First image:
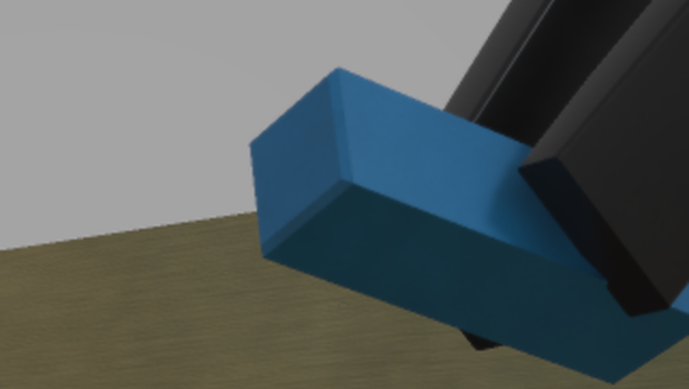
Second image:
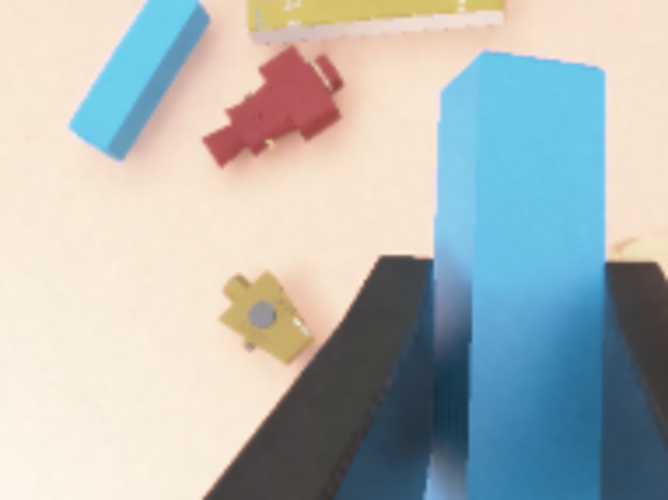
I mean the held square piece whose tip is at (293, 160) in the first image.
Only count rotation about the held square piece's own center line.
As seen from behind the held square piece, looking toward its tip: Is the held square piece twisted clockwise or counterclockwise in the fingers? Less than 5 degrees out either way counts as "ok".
Clockwise
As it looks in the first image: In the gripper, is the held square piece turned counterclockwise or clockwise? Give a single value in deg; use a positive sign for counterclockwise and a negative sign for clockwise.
20
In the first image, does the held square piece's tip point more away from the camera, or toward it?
Toward
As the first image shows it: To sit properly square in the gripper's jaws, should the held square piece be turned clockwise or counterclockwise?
Clockwise
